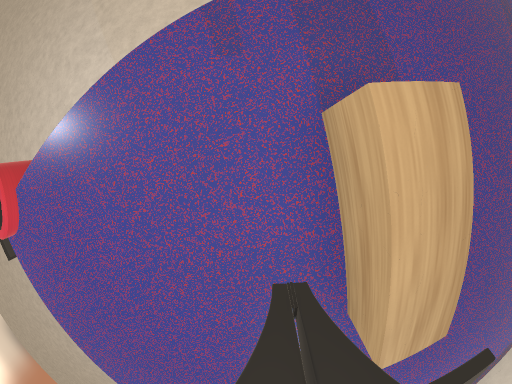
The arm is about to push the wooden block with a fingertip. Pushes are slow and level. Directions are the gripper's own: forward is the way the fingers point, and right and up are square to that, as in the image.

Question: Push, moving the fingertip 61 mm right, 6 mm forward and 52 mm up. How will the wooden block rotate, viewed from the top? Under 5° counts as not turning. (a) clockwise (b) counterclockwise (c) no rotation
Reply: a
